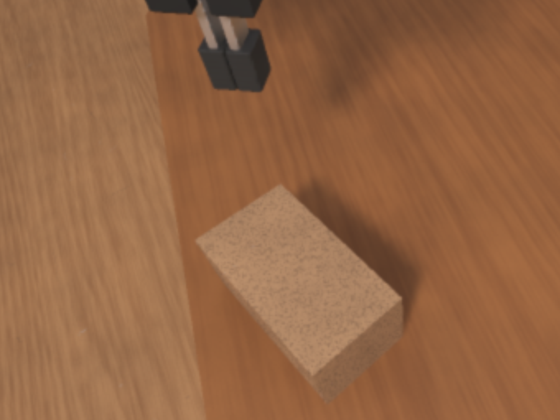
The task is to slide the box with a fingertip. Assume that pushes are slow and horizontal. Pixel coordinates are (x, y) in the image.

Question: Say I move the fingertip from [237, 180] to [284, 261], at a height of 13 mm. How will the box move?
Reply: It slides along with almost no turn.
